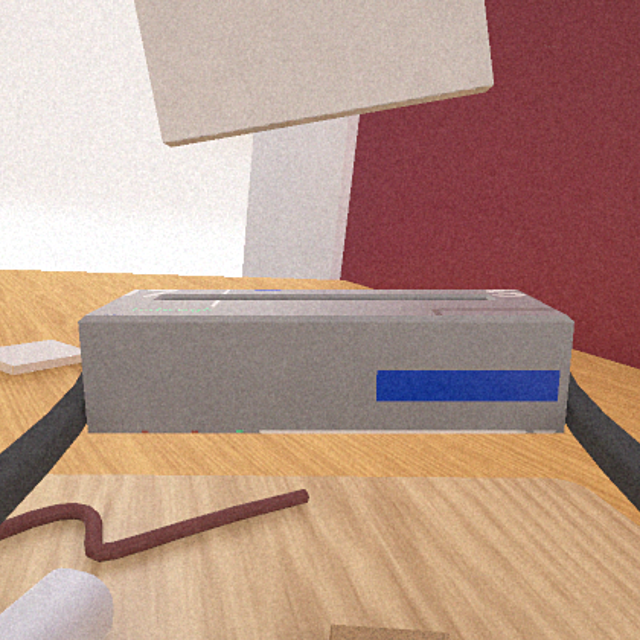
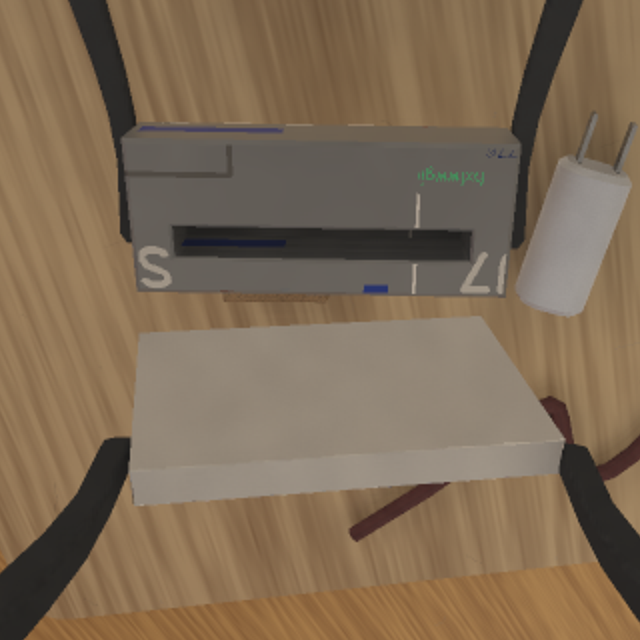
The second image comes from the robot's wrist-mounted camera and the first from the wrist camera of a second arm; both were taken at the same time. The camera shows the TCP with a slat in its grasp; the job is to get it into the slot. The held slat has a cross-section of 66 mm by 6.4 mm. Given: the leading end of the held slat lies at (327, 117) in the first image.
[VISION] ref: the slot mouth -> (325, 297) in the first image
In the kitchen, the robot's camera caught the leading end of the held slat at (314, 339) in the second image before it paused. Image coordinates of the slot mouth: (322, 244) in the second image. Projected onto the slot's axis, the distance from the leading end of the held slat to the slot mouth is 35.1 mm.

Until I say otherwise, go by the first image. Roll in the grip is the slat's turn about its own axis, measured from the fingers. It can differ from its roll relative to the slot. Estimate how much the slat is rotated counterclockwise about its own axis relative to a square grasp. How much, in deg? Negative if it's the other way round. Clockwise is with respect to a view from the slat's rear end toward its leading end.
0
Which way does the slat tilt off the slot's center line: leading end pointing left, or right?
Right
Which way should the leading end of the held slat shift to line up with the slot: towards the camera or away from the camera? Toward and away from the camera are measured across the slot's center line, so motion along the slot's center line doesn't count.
Towards
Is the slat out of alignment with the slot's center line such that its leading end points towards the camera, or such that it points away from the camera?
Towards
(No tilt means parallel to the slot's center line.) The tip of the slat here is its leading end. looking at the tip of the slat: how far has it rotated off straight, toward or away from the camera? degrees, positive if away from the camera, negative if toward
-4°
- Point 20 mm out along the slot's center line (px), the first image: (325, 195)
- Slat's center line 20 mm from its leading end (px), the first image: (310, 11)
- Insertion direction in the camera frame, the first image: [0.00, 0.97, 0.25]
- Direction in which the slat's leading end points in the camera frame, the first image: [0.16, 0.97, 0.18]
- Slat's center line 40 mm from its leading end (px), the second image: (347, 449)
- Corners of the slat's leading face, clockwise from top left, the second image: (139, 332), (480, 315), (477, 345), (142, 363)
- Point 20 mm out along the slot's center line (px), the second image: (319, 272)
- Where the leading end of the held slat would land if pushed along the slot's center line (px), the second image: (320, 280)
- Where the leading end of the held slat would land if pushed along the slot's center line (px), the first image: (327, 291)
